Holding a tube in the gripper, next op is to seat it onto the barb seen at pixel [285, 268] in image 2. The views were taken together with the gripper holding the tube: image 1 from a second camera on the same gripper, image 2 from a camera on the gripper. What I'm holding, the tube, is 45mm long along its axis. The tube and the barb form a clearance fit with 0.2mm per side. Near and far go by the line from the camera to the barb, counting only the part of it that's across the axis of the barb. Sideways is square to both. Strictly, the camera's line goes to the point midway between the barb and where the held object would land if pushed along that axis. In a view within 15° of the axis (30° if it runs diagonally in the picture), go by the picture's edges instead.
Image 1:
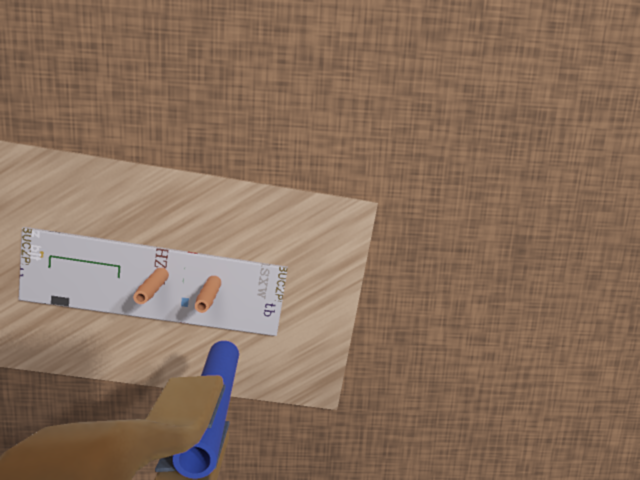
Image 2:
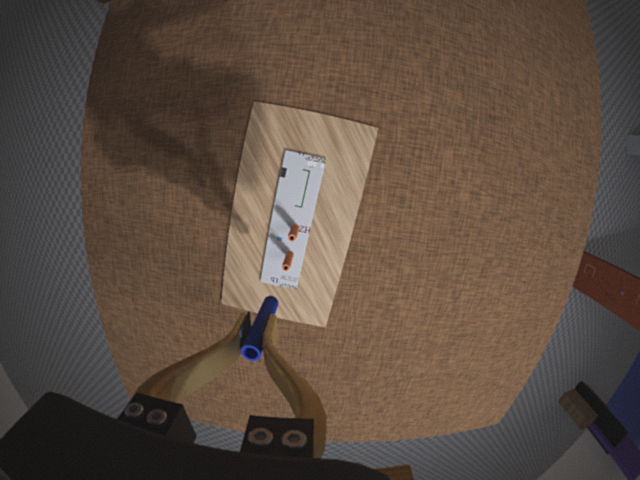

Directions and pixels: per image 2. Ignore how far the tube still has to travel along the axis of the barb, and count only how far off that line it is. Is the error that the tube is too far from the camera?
Yes
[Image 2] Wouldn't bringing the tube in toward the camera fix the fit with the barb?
Yes
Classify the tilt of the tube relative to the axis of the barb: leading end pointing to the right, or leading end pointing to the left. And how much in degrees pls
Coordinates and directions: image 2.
2° right
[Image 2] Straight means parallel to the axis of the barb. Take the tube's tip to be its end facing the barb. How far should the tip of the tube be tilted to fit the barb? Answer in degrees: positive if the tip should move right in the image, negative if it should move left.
-2°
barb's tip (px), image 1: (201, 306)
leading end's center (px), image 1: (224, 353)
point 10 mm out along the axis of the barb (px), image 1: (196, 317)
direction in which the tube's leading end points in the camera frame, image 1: [-0.05, -0.25, 0.97]
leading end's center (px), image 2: (271, 302)
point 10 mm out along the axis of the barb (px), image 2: (283, 274)
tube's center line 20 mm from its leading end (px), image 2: (263, 321)
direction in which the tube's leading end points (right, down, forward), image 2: [0.03, -0.27, 0.96]
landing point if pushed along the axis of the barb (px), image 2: (277, 282)
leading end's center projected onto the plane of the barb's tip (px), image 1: (234, 319)
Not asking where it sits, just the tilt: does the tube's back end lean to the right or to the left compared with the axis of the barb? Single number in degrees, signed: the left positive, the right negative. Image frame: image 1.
-1
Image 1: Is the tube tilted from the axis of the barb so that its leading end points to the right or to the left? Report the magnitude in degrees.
1° left
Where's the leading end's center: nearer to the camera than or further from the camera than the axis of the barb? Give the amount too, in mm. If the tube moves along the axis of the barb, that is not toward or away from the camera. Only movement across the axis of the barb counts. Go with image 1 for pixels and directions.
0.3 mm further
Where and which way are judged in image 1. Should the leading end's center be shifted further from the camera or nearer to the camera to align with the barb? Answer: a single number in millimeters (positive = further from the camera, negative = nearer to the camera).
-0.3
